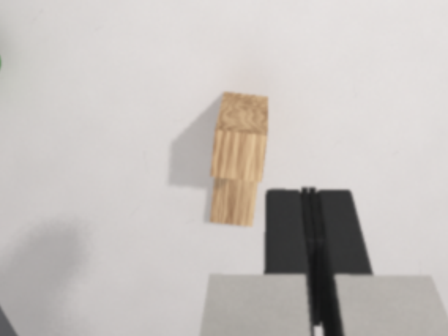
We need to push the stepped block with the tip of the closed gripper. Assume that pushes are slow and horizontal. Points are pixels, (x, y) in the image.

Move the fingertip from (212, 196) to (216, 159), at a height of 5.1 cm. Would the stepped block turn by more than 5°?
Yes

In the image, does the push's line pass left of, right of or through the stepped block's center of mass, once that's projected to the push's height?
Left of it

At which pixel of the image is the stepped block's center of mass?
(239, 146)

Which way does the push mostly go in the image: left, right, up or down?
up
